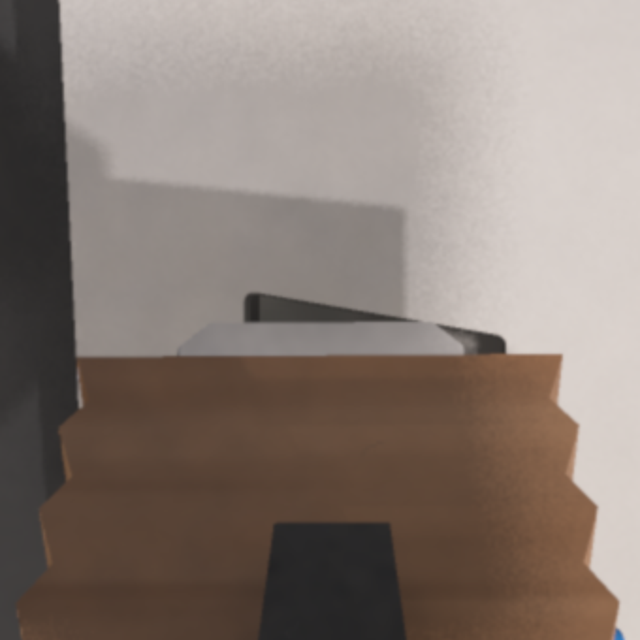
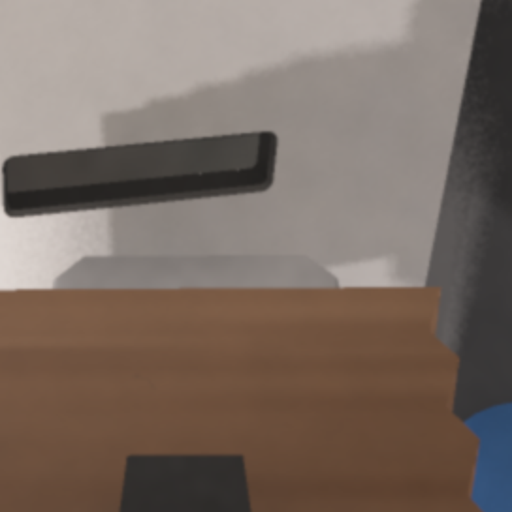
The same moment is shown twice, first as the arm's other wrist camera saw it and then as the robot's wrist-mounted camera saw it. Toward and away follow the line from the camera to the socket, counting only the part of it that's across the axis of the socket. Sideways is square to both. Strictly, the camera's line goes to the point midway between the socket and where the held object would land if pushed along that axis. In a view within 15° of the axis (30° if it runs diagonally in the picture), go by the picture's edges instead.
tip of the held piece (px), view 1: (320,343)
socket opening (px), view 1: (371,343)
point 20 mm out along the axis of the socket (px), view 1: (317,438)
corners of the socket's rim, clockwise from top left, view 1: (249,295), (502,340), (495,391), (247,346)
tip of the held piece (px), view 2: (194,276)
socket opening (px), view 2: (142,174)
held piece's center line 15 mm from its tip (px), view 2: (196,365)
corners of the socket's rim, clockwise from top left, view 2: (7,161), (273,135), (267,186), (8,214)
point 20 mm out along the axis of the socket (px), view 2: (199,289)
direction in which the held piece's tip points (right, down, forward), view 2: [0.01, -0.63, 0.78]
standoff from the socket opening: 11.1 mm
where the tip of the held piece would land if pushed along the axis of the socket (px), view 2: (164,215)
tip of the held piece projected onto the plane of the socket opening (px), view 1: (350,295)

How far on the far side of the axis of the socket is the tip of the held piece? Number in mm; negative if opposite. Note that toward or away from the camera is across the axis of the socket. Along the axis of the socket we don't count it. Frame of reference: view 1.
-3.5

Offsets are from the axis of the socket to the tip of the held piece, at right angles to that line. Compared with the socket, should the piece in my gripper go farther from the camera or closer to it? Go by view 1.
It should go farther from the camera.

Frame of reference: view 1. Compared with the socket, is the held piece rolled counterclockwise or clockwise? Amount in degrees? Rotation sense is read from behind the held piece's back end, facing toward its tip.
3° counterclockwise

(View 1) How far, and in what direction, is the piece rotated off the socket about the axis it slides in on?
3 degrees counterclockwise

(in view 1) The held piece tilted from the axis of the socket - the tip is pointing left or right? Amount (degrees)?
16° left

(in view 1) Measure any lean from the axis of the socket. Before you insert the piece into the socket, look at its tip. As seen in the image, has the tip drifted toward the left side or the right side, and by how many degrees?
The left side, 16 degrees

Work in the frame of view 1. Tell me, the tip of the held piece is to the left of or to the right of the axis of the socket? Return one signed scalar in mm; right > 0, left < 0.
-4.3

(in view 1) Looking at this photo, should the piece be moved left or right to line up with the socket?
It should be moved right.

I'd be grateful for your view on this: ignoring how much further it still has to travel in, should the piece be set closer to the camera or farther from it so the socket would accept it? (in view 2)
closer

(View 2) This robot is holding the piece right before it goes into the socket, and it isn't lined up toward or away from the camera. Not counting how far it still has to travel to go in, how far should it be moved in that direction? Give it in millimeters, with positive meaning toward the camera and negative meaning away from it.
+5.6 mm
